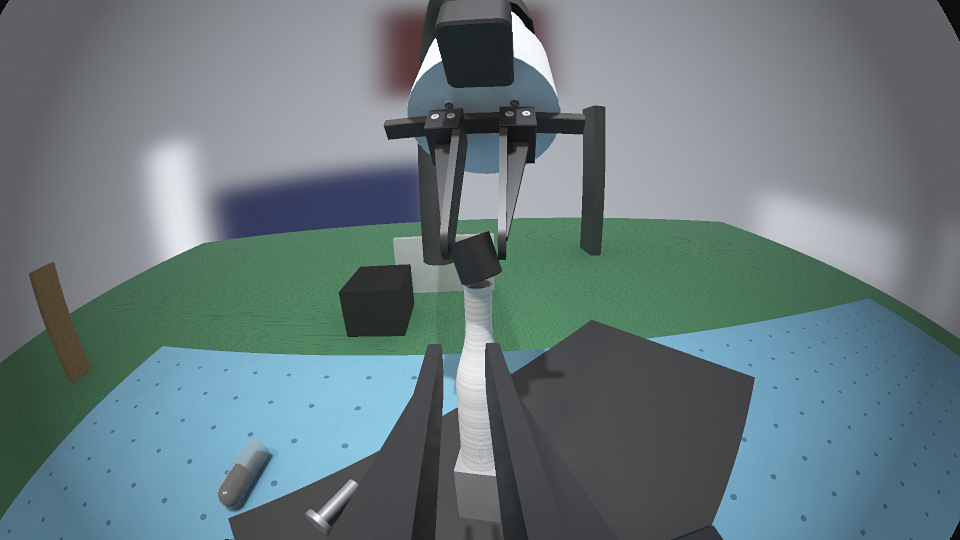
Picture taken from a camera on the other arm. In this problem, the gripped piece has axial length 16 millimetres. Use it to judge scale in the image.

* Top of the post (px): [477, 283]
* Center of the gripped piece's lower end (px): [482, 277]
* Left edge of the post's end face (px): [463, 283]
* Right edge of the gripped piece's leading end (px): [502, 270]
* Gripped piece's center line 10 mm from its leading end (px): [473, 252]
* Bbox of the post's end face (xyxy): [463, 278, 491, 288]
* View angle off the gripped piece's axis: 82°
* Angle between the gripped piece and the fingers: 42°
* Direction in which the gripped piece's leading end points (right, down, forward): [0.33, 0.94, 0.14]
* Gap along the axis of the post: 3.7 mm
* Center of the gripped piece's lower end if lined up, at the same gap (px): [477, 274]
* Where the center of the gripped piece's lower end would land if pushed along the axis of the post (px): [482, 286]
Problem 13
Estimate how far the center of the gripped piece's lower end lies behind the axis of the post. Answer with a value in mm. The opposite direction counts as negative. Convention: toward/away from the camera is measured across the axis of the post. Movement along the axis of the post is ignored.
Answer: -3.4
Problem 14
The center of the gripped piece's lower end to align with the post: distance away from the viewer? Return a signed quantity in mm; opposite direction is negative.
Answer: 3.4
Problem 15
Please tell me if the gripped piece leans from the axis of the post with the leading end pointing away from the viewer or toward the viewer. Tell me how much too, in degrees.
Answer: 12° toward
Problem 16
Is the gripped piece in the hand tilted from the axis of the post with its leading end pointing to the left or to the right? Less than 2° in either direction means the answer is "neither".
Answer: Right
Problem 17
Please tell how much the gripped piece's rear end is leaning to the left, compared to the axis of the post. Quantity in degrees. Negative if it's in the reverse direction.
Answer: 17
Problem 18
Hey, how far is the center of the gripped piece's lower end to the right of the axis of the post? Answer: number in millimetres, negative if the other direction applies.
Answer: 1.8
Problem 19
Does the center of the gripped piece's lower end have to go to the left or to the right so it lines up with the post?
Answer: Left
